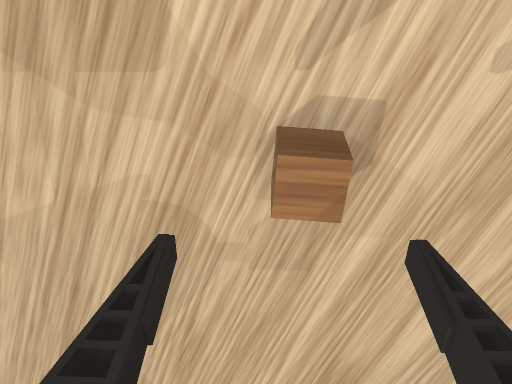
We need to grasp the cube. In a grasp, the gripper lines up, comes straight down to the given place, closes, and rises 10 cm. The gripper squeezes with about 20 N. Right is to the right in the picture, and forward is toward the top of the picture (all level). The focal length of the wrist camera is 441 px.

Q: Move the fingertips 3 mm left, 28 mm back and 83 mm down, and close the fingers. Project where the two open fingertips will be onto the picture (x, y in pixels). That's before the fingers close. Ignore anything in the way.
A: (201, 195) and (352, 198)

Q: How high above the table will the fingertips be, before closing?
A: 9 mm

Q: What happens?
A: It slips out as the fingers close.
